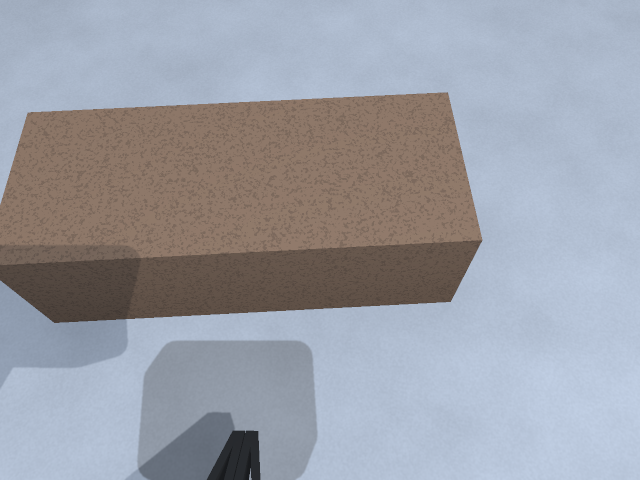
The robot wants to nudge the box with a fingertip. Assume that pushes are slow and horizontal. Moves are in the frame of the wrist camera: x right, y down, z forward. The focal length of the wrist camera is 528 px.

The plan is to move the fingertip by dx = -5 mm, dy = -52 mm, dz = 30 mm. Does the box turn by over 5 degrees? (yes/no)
no

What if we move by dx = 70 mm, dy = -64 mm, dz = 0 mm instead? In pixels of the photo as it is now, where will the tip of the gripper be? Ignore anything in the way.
[550, 160]
